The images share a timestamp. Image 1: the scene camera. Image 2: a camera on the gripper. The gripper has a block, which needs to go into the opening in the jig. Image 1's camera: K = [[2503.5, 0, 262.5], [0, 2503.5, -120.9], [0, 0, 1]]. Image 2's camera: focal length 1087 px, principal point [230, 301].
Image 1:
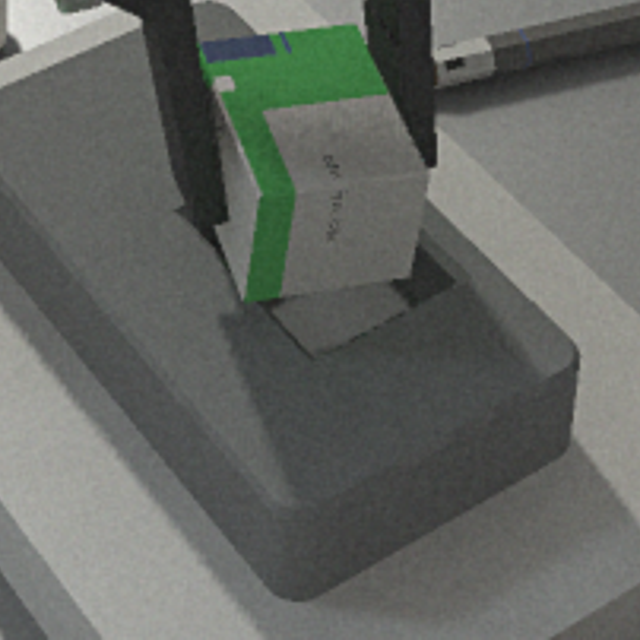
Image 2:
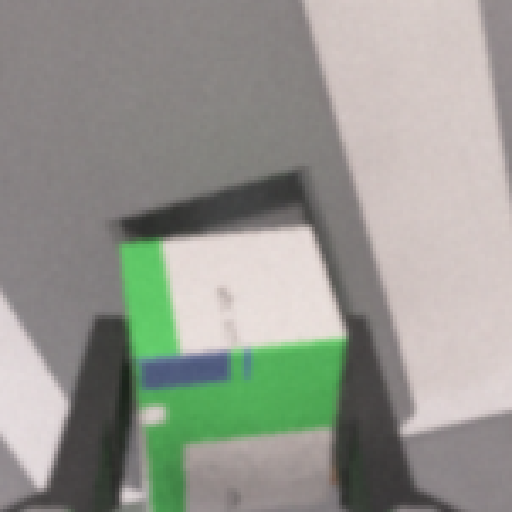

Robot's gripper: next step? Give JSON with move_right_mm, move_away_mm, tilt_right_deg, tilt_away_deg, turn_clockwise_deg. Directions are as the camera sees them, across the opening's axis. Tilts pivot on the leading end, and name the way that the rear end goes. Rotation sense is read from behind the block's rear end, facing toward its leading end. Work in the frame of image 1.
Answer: {"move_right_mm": 5.6, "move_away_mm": 1.1, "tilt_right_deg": -6, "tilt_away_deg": 0, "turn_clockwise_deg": -17}
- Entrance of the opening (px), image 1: [320, 243]
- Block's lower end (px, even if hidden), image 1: [293, 211]
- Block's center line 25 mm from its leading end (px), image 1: [307, 118]
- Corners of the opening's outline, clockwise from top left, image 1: [186, 211], [326, 144], [458, 275], [314, 351]
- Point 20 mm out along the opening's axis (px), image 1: [322, 170]
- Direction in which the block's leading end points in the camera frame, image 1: [-0.10, 0.79, 0.61]
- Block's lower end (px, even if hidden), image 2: [215, 321]
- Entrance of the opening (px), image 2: [242, 289]
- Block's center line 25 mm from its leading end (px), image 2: [237, 423]
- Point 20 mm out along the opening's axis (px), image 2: [249, 362]
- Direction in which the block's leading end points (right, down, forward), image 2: [-0.16, -0.68, 0.72]
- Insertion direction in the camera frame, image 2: [-0.06, -0.67, 0.74]
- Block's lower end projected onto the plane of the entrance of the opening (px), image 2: [213, 287]
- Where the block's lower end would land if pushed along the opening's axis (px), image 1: [292, 246]
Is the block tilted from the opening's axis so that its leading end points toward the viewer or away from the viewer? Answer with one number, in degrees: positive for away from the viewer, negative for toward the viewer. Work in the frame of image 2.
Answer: -2
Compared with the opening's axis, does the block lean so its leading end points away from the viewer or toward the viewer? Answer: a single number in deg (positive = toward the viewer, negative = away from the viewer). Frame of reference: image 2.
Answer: 2
